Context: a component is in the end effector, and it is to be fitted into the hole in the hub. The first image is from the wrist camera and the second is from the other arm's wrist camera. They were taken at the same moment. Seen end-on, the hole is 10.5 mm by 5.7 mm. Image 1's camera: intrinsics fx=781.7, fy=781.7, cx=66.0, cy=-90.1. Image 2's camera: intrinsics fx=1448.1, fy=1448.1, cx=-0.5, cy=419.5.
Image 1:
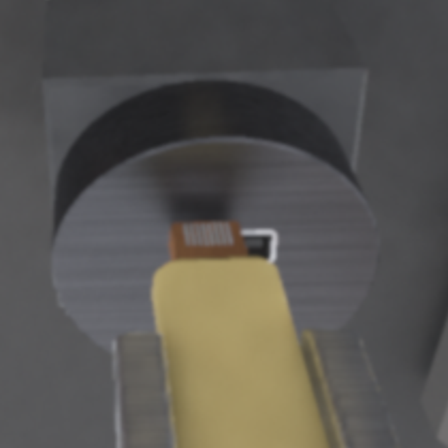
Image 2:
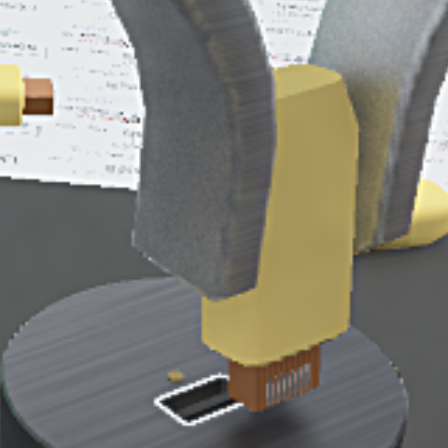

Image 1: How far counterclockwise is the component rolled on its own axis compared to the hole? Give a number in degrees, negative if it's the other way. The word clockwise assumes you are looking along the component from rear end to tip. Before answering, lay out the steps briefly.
Across its tip, its midline runs from (169, 233) to (237, 231)
Matched to the hole, that would run from (169, 234) to (237, 230)
So it's rolled about 2° clockwise
Answer: -2
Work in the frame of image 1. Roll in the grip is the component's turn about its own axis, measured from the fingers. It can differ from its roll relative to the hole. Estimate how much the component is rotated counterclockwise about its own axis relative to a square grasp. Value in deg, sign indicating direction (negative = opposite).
-3
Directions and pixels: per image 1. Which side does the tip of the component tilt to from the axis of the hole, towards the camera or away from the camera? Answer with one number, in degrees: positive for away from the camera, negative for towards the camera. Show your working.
If it were straight, the component would be seen about 47° from end-on
It's seen about 54° from end-on
Its rear end leans 54 - 47 = 7° away from the camera, so its tip points towards the camera
Answer: -7
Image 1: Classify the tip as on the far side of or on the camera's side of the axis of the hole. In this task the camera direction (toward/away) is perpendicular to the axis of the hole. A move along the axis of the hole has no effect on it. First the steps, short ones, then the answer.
Image 1: tip at (203, 232), hole at (237, 247)
Image 2: tip at (273, 392), hole at (205, 399)
Let g be the gap along the axis, d the offset away from image 1's camera, and s the offset to the right in image 1
s ≈ -4.5 mm
In image 1 it looks -2.8 mm out along the axis: 0.75 g + 0.66 d + 0.02 s = -2.8
In image 2 it looks 8.0 mm across the axis (right is positive): -0.82 d - 0.57 s = 8.0
Solving: g = 2.2 mm, d = -6.6 mm
Answer: camera's side
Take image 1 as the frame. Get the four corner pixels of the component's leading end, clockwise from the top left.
(170, 222), (239, 219), (235, 242), (168, 245)
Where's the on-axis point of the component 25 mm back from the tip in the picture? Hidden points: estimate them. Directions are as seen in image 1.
(241, 413)
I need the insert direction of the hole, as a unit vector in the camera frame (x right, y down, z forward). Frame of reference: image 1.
[0.01, -0.41, 0.91]
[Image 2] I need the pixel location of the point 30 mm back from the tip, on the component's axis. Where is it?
(279, 155)
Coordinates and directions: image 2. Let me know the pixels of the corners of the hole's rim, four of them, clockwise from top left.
(156, 401), (221, 376), (253, 397), (187, 424)
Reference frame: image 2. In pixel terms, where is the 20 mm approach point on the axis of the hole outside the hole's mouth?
(223, 254)
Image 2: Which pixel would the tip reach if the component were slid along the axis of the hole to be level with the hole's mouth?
(271, 407)
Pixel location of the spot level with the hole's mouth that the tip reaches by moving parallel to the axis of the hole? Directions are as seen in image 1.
(201, 220)
